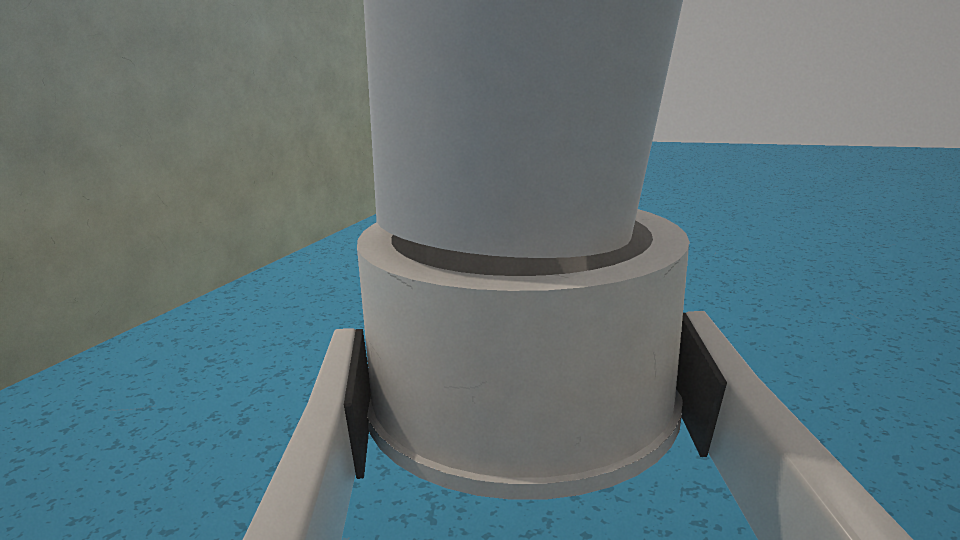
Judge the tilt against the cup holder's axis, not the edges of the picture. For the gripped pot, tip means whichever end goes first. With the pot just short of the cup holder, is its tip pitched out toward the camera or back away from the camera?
Out toward the camera
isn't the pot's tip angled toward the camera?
yes
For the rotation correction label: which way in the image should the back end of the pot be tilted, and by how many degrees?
Left, 5°
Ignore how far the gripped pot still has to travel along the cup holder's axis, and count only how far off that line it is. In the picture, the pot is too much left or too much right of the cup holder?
Too much left
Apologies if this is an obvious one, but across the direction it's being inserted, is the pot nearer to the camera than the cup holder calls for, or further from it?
nearer
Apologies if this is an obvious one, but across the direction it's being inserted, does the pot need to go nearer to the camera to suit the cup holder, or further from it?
further
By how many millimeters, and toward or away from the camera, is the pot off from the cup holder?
2 mm toward the camera.
